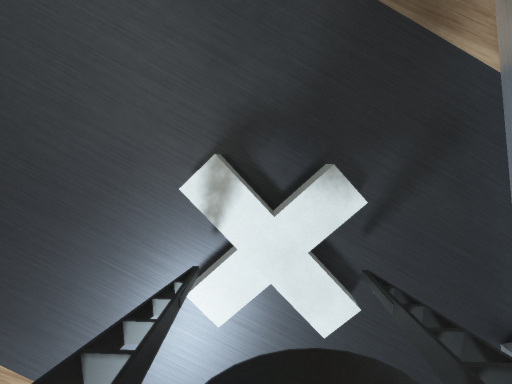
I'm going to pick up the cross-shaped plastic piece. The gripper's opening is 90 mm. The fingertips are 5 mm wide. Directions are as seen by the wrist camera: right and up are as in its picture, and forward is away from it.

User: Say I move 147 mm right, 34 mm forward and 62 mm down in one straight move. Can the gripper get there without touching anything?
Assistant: No
